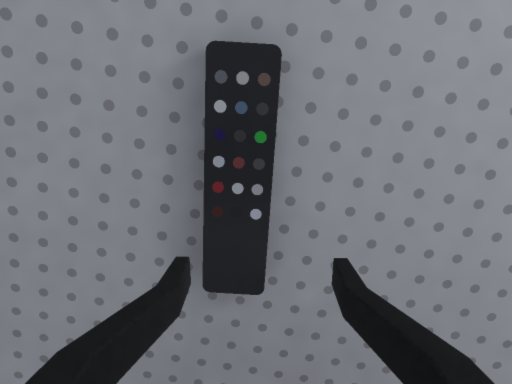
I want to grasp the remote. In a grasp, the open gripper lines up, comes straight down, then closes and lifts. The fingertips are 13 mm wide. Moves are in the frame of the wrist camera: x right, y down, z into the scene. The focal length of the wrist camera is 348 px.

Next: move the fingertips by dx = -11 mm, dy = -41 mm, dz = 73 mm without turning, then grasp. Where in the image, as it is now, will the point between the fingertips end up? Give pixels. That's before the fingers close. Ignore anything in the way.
(242, 178)

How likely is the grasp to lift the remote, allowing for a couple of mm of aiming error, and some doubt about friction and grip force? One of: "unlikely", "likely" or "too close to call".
likely

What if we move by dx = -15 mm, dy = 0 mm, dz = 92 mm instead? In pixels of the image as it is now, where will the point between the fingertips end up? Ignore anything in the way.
(236, 240)

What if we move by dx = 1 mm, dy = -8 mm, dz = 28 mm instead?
(262, 241)

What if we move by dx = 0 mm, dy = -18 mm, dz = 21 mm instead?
(259, 224)
